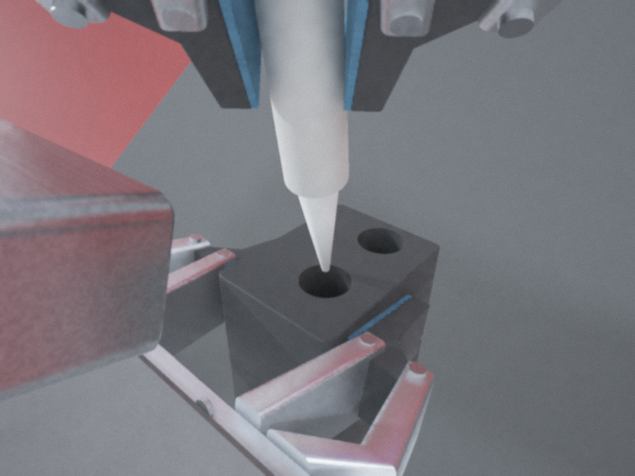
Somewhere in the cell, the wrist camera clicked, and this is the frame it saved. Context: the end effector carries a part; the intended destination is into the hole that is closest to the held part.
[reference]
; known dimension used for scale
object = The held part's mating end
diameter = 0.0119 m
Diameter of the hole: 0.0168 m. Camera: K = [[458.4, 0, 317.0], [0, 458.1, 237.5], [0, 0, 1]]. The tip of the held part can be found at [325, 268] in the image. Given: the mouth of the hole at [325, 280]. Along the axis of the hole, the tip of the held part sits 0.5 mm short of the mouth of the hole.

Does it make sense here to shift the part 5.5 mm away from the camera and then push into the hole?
Not yet. That move goes the wrong way. Tilt the part's tail end 5° right and 16° away from the camera, pivoting on its tip. Move the part 5.5 mm towards the camera. Then push it straight in.
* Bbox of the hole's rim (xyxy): [298, 264, 352, 298]
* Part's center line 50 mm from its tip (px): [313, 142]
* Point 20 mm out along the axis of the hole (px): [327, 225]
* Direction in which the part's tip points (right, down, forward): [0.07, 0.65, 0.75]
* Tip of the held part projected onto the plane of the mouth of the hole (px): [325, 270]
